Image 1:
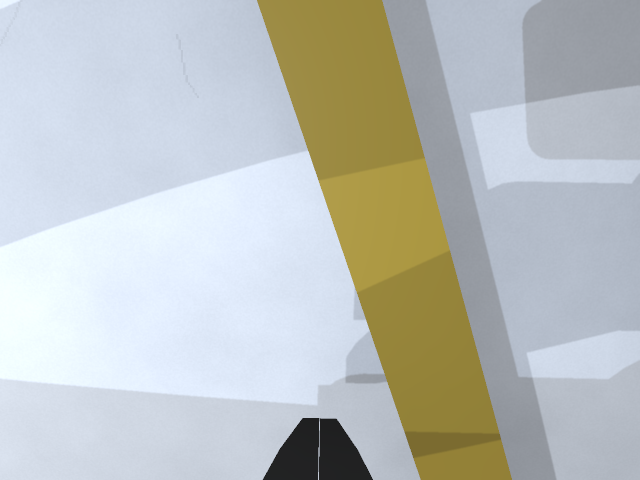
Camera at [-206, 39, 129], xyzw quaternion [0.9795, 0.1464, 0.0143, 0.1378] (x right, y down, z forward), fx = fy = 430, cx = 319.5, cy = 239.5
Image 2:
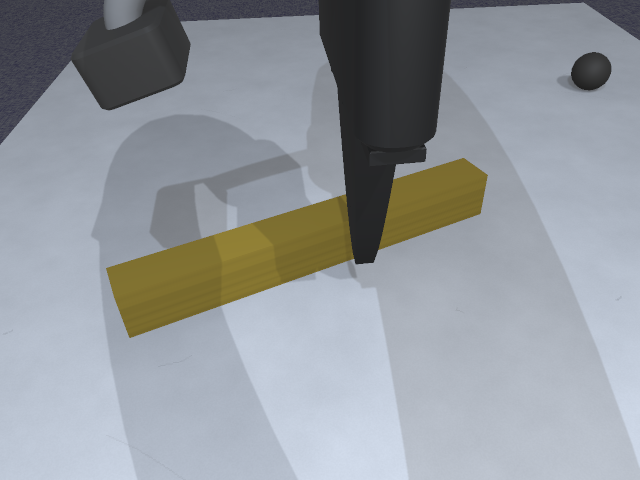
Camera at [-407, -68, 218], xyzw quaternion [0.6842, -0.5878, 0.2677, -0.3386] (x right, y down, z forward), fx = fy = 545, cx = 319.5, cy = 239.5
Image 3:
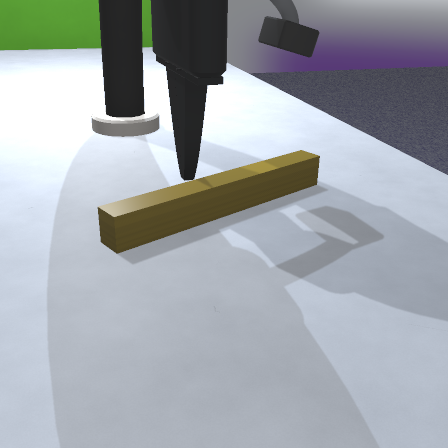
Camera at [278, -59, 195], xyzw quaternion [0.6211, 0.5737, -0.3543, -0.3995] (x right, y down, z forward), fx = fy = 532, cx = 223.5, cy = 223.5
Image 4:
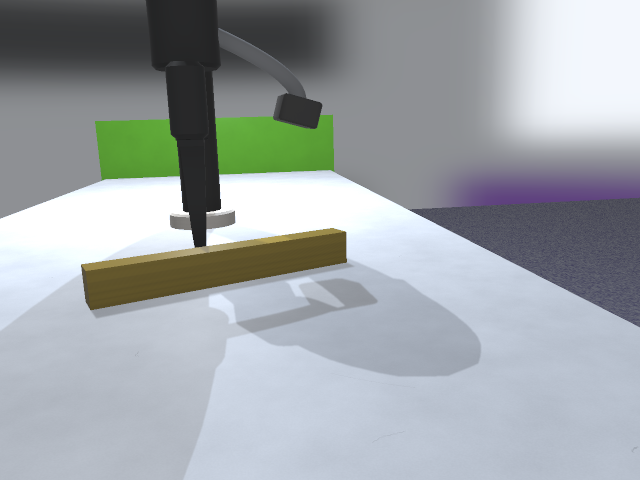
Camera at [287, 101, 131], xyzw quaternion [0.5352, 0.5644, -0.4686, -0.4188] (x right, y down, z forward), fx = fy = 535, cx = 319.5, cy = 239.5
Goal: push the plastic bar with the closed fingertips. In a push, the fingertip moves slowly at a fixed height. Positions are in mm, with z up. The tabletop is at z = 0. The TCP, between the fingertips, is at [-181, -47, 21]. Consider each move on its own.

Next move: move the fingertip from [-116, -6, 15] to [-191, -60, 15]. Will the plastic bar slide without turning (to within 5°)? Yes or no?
No

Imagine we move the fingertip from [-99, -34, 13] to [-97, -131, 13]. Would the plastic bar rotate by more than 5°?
Yes.

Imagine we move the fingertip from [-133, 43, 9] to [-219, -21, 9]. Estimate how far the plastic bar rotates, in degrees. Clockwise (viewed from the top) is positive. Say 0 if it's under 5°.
-36
